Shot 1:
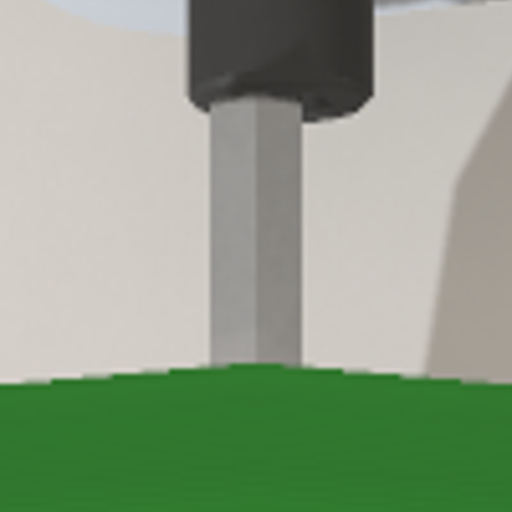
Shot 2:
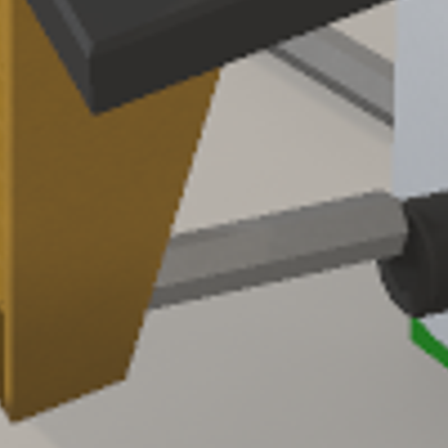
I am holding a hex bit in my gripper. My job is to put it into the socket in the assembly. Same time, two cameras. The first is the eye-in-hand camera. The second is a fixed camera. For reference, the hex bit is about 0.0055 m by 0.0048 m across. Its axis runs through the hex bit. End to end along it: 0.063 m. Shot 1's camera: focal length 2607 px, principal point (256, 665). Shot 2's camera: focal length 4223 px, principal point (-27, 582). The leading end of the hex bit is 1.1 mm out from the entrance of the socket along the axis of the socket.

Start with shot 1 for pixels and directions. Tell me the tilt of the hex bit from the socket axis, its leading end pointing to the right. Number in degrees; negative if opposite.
0

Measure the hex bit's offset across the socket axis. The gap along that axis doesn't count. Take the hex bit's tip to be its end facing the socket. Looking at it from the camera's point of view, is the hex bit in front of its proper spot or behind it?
front

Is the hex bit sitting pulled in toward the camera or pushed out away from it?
Pulled in toward the camera, 3.8 mm.

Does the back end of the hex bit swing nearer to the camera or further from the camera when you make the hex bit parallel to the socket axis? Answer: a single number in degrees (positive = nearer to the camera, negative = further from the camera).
0

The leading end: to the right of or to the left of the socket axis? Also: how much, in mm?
left, 1.3 mm
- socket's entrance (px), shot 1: (280, 103)
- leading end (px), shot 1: (256, 106)
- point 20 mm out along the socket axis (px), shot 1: (280, 480)
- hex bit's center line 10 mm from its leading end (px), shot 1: (256, 299)
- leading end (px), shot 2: (394, 221)
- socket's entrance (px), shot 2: (402, 260)
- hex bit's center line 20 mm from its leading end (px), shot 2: (176, 269)
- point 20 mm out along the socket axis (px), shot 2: (186, 309)
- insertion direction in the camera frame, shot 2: [0.91, -0.22, 0.36]
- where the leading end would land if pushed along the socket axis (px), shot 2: (406, 218)
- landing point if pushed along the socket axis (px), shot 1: (256, 84)

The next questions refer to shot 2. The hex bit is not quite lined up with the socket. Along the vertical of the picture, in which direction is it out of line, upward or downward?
Upward

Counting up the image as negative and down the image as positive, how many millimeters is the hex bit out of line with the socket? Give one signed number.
-3.3 mm
